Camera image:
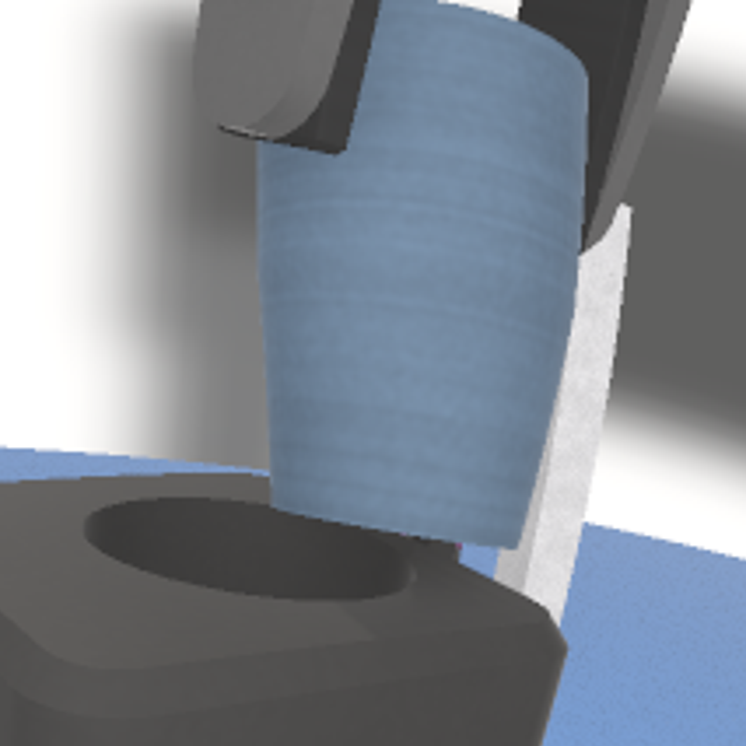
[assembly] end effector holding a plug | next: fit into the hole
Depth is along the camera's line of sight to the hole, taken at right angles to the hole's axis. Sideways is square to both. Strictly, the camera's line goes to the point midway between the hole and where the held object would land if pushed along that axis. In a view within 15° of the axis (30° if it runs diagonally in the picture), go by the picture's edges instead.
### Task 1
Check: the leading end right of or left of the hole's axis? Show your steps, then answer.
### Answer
Leading end at (395,524), hole at (249,541)
Gap along the axis ≈ 1.7 mm
Pushed straight in, it lands at (391,548)
Its miss has a component of 141.5 px right
Scale that way ≈ 15.2 px/mm
Offset = 141.5 / 15.2 = 9.3 mm
So: right
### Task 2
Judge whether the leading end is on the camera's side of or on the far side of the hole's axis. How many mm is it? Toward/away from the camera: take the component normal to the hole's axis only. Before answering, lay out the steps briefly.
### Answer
Leading end at (395,524), hole at (249,541)
Gap along the axis ≈ 1.7 mm
Pushed straight in, it lands at (391,548)
Its miss has a component of 18.1 px away from the camera
Scale that way ≈ 3.96 px/mm
Offset = 18.1 / 3.96 = 4.6 mm
So: far side, 4.6 mm
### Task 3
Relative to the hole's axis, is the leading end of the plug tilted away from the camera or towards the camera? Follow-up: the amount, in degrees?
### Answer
towards, 10°
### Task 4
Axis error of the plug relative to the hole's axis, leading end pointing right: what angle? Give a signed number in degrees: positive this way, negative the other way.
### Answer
2
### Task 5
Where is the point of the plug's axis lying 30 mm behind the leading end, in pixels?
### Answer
(421,93)
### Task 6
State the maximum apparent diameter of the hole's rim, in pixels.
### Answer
335 px
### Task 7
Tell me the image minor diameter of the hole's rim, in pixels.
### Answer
92 px
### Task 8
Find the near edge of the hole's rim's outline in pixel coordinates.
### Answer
(228,591)
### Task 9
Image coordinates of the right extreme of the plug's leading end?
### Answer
(516,546)
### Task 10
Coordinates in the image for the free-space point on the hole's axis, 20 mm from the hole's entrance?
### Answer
(277,226)
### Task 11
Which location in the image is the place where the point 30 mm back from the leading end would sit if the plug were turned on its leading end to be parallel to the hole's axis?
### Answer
(439,74)
